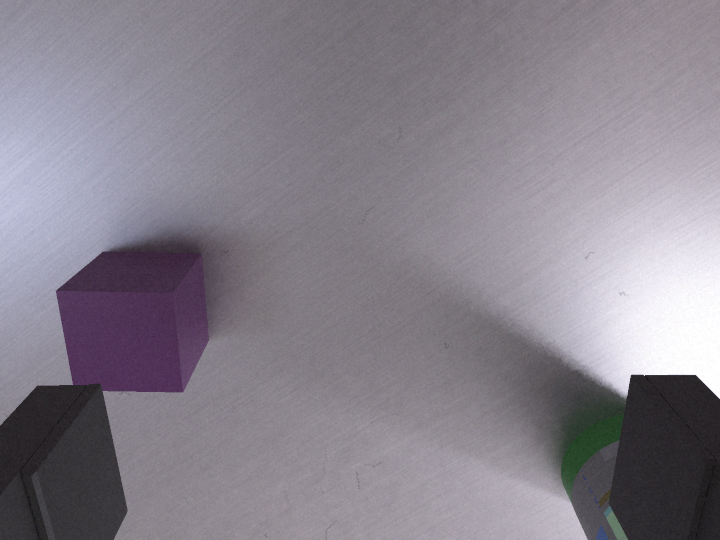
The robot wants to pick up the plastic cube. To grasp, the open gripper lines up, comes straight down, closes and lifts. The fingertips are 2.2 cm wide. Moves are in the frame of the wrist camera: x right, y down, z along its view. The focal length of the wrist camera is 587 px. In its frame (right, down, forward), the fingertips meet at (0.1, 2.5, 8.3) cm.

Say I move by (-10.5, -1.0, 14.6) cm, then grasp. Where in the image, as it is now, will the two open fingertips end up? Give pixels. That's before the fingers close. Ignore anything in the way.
(2, 309) and (183, 306)

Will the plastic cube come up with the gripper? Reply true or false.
false

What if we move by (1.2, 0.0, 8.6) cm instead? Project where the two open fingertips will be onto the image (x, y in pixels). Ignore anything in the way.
(283, 358) and (530, 353)

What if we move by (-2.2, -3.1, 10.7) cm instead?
(186, 252) and (405, 248)
